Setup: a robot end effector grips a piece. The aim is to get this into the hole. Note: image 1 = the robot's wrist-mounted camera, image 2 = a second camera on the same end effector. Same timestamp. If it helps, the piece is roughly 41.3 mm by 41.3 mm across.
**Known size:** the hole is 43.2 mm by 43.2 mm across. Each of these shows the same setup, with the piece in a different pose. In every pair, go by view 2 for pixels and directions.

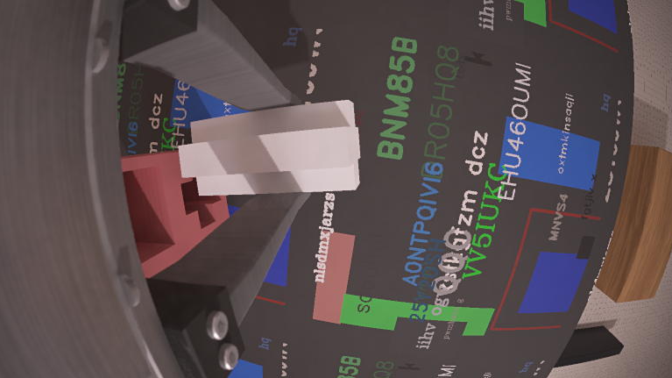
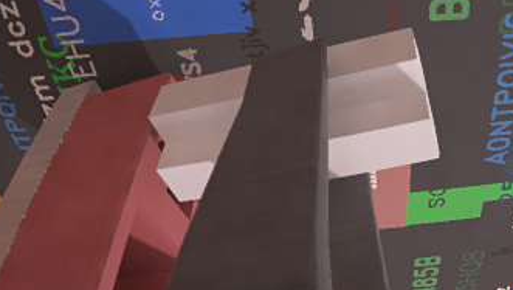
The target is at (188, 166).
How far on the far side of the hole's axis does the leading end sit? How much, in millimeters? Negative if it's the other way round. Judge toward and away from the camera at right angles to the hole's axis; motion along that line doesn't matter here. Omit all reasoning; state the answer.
-23.8

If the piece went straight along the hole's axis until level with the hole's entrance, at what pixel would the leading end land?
(154, 149)

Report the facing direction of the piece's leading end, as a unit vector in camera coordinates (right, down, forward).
[-0.96, 0.22, 0.18]

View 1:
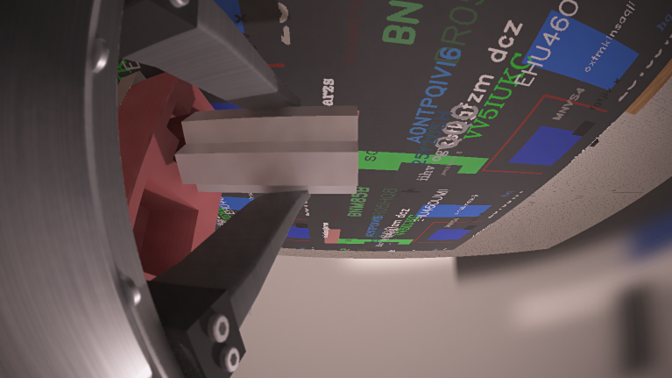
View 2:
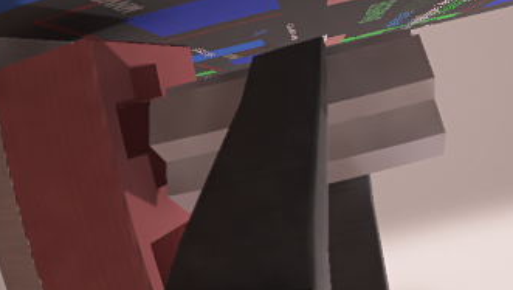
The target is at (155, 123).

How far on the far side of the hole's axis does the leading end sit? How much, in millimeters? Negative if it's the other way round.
1.8

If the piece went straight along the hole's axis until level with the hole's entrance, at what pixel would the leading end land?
(164, 152)

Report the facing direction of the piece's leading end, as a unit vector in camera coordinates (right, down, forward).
[-0.97, 0.24, 0.01]

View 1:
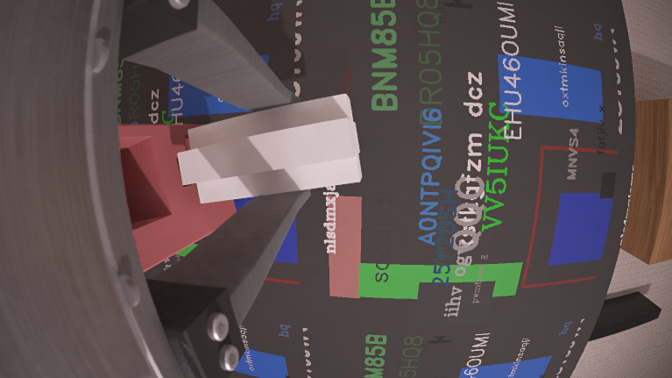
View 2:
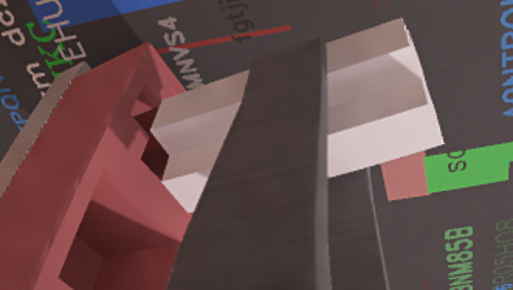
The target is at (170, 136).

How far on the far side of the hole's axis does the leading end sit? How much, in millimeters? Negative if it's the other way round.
-12.7

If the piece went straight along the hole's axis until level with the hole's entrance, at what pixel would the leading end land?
(160, 164)

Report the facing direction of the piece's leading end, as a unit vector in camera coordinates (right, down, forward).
[-0.93, 0.31, 0.19]
